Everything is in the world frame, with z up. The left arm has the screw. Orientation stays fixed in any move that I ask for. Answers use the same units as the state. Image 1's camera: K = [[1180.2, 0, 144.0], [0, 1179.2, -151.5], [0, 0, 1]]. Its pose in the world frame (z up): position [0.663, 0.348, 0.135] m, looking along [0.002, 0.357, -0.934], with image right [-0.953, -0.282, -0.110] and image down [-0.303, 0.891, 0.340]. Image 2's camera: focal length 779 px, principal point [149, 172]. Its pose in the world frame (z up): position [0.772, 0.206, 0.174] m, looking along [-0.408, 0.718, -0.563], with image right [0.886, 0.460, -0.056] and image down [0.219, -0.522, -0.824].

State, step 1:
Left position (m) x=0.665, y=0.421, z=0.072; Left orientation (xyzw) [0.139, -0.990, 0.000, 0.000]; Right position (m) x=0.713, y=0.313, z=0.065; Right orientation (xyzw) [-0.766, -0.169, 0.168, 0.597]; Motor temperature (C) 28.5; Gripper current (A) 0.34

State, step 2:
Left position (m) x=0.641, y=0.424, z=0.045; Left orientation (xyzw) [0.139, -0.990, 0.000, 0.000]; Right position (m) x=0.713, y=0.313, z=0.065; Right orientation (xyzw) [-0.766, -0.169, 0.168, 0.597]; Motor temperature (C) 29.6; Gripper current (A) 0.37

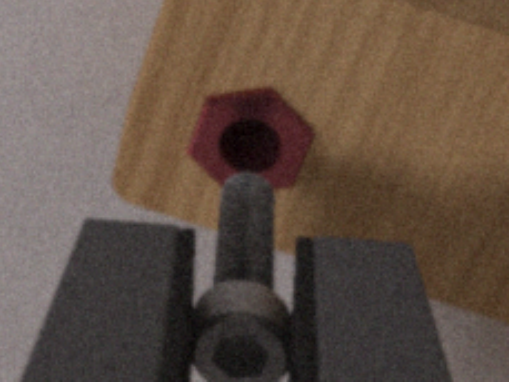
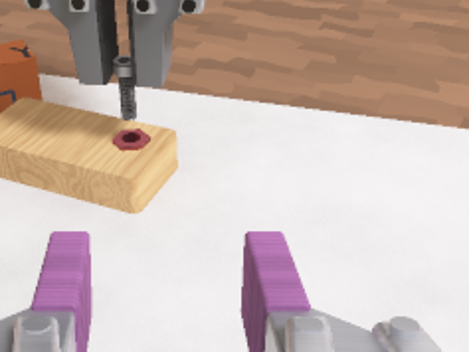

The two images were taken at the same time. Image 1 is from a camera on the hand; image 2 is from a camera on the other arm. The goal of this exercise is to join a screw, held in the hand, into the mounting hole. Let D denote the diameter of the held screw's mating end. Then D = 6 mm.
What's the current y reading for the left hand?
0.424
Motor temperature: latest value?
29.6 C
